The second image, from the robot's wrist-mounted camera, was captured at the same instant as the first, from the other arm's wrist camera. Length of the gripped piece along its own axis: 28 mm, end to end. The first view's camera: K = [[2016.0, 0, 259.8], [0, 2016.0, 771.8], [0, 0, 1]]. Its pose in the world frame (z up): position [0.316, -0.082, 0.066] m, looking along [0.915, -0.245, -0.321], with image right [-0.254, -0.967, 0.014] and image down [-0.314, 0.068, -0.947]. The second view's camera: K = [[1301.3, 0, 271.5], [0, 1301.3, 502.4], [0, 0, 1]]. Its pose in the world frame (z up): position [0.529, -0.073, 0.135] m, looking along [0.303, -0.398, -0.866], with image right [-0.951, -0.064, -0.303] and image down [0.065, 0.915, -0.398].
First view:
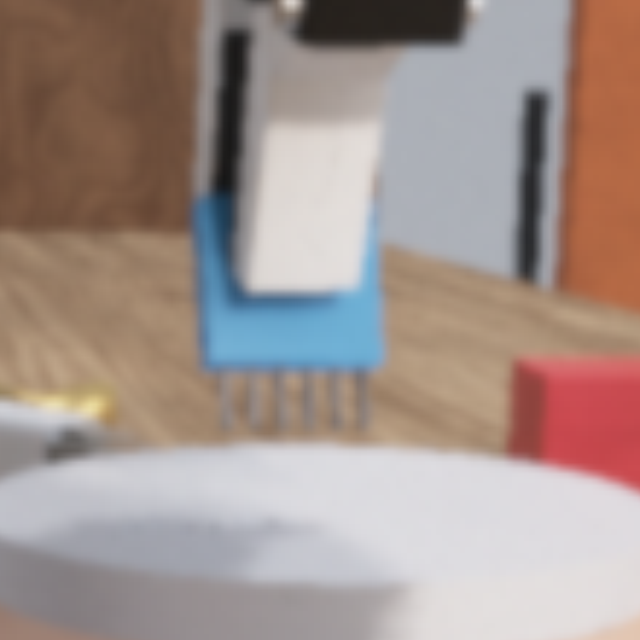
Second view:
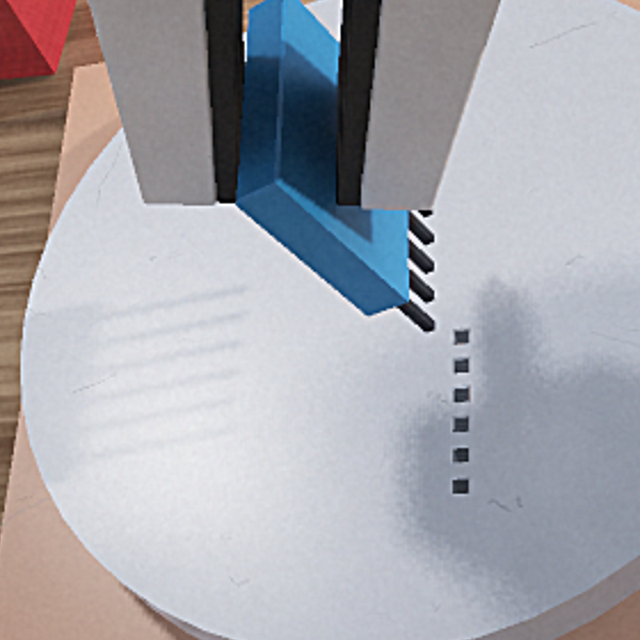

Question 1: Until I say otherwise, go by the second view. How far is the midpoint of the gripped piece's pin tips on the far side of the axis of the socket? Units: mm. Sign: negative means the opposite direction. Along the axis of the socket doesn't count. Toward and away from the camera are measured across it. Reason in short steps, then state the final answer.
The second view: bottom at x=429, y=254, socket at x=460, y=409
The first view: bottom at x=296, y=429, socket at x=201, y=524
Let g be the gap along the axis, d the offset away from the second view's camera, and s the offset to the right in the second view
s ≈ 2.5 mm
In the second view it looks 15.7 mm out along the axis: 0.49 g + 0.87 d - 0.02 s = 15.7
In the first view it looks 11.6 mm out along the axis: 0.98 g + 0.1 d - 0.17 s = 11.6
Solving: g = 11.1 mm, d = 11.9 mm
=> 11.9

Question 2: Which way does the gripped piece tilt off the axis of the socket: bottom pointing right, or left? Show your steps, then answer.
Bottom at x=429, y=254
20 mm back along its center line: x=314, y=143
If it were straight, that would be at x=384, y=125
The difference has a component of 72.2 px left
At about 11.4 px/mm, that's 72.2 / 11.4 = 6.3 mm
Its top leans asin(6.3 / 20) = 18° that way, so its bottom points right
=> right

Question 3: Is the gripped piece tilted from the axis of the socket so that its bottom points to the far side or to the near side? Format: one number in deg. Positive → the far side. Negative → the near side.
-7

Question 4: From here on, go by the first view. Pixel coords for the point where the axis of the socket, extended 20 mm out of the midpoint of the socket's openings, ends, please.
x=202, y=357

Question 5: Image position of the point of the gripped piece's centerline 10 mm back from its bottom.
x=291, y=347

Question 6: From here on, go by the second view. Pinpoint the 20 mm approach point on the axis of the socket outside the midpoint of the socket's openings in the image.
x=421, y=307

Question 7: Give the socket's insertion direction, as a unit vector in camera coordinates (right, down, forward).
[0.30, 0.40, 0.87]

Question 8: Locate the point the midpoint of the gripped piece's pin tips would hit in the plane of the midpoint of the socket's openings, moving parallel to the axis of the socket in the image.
x=449, y=311

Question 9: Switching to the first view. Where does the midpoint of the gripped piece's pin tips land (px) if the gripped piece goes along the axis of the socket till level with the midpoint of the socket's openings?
x=294, y=518

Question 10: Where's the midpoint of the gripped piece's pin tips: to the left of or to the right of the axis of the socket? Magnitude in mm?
11.4 mm right

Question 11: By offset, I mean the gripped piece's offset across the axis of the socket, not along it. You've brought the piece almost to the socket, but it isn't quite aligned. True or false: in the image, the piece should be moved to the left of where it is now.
True

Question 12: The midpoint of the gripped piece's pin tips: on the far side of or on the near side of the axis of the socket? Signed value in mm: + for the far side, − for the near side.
4.2

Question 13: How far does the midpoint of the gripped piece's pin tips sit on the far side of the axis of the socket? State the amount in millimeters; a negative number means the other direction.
4.2
